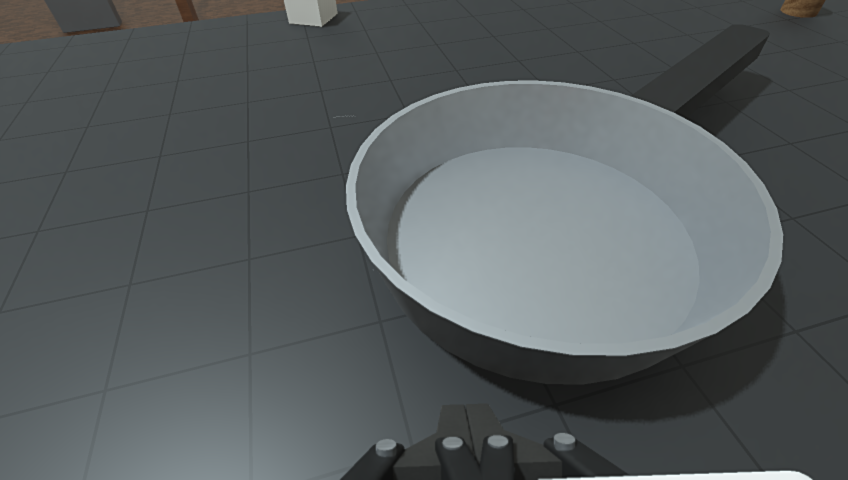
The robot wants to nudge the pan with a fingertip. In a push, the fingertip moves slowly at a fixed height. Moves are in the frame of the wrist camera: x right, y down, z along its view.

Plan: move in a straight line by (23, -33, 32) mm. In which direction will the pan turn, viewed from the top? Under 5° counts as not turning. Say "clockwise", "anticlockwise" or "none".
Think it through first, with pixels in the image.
The push goes from (465, 422) to (520, 291).
In the image, it goes mostly up.
The center of mass is at (554, 206).
The push's line passes through the center of mass.
Pushing up, through the center of mass, slides it with almost no turn.
Answer: none

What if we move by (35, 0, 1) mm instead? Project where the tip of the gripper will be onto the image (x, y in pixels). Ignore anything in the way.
(587, 421)

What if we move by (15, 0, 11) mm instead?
(510, 405)

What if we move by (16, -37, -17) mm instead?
(537, 300)

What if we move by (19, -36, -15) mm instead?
(548, 302)
